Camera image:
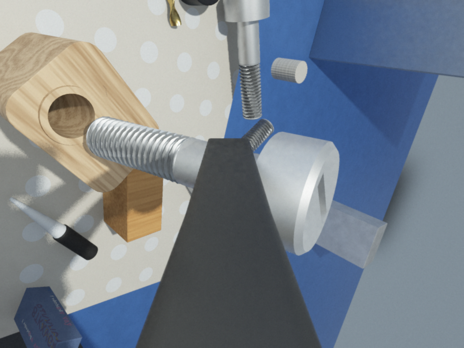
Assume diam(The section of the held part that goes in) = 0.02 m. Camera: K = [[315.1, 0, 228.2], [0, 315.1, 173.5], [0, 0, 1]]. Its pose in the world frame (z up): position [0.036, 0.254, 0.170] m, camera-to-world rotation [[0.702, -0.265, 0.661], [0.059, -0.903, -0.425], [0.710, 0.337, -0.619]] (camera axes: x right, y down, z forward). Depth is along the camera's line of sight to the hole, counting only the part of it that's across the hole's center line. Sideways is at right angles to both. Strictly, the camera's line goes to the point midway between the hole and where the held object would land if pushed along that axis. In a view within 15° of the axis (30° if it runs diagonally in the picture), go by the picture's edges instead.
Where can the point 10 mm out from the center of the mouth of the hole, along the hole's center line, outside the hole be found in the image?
[82, 121]

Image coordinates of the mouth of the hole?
[72, 116]

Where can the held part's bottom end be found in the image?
[102, 136]

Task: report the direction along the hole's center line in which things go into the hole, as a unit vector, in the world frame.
[0.00, 0.00, -1.00]

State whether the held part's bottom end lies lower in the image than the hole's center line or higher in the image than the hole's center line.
lower

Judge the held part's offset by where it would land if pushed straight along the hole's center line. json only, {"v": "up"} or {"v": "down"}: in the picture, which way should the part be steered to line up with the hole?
{"v": "up"}

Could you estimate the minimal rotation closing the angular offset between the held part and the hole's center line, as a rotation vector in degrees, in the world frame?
[1, -12, 0]

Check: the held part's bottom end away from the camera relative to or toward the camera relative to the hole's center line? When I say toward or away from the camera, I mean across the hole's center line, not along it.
away

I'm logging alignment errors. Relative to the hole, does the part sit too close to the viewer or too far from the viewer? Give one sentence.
It sits too far from the viewer.

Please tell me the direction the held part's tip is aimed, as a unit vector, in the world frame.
[-0.22, -0.02, -0.98]

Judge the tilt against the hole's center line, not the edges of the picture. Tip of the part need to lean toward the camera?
No

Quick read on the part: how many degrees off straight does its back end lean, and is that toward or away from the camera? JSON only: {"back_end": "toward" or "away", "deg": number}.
{"back_end": "away", "deg": 9}

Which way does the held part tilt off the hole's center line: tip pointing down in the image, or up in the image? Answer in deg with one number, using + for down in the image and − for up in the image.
9

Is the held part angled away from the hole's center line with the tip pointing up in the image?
no

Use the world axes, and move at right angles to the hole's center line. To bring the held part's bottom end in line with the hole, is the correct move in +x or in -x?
-x

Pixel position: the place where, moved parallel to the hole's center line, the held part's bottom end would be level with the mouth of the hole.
[99, 134]
